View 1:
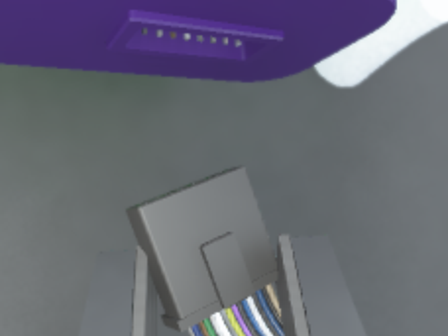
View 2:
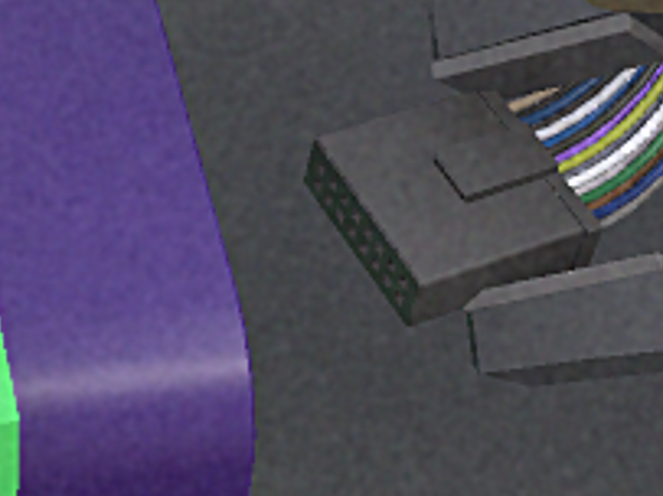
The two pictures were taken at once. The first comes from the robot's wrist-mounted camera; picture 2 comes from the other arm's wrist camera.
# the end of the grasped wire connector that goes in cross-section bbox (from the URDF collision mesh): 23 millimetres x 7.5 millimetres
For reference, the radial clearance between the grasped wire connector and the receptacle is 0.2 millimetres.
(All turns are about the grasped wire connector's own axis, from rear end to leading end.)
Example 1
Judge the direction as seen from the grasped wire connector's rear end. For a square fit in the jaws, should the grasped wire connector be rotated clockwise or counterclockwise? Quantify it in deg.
28° counterclockwise
